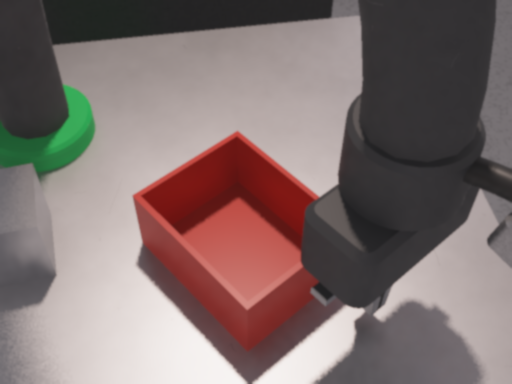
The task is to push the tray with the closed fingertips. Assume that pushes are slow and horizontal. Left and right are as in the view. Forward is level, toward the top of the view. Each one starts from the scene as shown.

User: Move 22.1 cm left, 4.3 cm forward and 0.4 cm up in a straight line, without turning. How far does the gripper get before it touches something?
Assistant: About 3.0 cm

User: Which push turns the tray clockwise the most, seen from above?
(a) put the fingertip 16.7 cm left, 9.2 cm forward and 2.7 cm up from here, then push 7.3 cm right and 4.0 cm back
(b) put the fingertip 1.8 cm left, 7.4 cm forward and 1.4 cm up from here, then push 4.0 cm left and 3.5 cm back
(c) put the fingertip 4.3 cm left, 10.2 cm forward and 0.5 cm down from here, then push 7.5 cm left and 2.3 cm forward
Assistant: (b)

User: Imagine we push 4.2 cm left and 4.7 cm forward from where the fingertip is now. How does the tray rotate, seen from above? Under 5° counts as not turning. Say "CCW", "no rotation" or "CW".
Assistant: CCW

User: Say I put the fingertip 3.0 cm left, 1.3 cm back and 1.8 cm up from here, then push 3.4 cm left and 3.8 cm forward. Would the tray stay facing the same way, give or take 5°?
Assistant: Yes.

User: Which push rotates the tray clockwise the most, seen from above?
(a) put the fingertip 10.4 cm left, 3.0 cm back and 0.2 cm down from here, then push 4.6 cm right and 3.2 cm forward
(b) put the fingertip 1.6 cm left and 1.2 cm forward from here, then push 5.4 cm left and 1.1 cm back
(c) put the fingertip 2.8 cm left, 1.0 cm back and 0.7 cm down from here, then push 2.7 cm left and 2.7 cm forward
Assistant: (b)

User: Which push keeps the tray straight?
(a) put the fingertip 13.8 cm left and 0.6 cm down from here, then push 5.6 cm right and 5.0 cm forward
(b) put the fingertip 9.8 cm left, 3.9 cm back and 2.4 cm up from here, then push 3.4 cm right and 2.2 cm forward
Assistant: (a)
